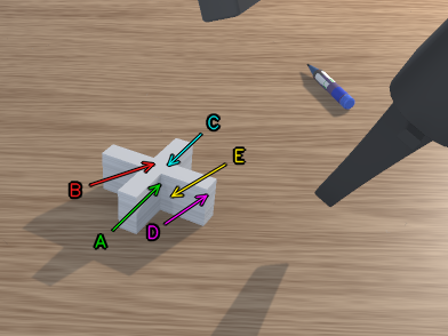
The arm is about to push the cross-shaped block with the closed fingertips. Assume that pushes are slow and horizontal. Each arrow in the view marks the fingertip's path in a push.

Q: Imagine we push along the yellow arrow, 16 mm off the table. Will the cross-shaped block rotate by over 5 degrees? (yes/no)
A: yes

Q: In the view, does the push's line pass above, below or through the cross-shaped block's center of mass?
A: Below it

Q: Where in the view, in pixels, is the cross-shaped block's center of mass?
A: (157, 183)

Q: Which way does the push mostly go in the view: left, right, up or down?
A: left
